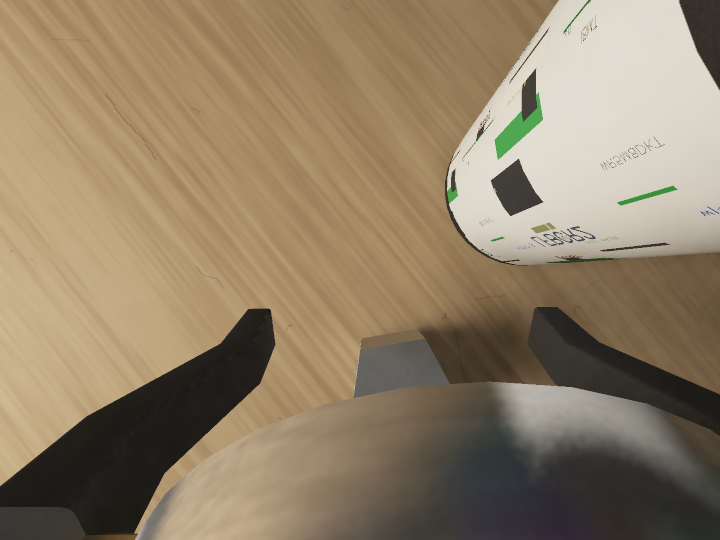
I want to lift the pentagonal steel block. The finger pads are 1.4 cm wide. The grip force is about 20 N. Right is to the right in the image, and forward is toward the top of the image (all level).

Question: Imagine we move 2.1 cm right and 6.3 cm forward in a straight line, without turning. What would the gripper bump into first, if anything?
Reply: The can
